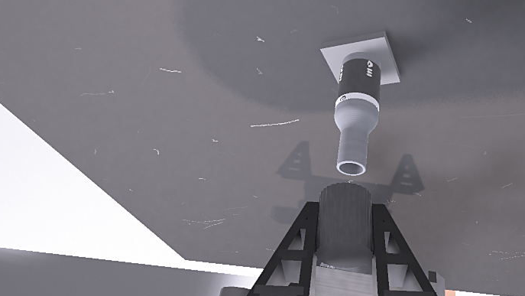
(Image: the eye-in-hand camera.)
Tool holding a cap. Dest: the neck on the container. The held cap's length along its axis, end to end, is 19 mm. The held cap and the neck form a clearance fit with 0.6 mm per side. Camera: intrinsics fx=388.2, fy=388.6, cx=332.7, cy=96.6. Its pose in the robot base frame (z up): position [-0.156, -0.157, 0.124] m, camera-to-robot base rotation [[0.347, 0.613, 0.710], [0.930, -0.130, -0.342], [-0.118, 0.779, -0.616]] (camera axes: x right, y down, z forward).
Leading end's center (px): (345, 197)
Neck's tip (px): (351, 168)
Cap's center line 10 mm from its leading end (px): (344, 225)
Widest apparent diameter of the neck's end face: 29 px
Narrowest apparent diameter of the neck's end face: 14 px
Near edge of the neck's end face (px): (351, 161)
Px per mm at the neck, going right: 2.7
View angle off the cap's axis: 57°
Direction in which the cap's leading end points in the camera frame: [0.04, -0.68, 0.73]
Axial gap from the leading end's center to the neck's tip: 15 mm
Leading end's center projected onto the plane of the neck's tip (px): (349, 156)
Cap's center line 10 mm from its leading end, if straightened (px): (342, 227)
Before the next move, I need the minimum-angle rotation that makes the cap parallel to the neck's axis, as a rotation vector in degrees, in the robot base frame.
[7, 7, 0]
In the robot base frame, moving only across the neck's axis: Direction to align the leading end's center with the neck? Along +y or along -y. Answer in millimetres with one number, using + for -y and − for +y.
+2
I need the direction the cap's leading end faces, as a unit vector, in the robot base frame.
[0.11, -0.12, -0.99]
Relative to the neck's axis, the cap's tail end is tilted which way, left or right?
Right
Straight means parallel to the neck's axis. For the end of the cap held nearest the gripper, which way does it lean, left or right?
right
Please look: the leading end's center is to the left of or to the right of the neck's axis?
Left
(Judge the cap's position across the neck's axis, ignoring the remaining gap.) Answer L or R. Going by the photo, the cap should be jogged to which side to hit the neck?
R
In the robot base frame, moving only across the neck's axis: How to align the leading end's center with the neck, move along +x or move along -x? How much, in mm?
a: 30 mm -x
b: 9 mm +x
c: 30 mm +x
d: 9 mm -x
b
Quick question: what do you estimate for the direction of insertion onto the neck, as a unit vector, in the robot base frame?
[0.00, 0.00, -1.00]
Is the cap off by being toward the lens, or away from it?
Toward the lens, 9 mm.
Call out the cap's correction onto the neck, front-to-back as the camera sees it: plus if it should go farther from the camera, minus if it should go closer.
+9 mm
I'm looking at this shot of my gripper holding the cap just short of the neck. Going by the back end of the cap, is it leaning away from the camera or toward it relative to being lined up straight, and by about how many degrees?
Toward the camera, 9°
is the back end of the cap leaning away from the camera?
no
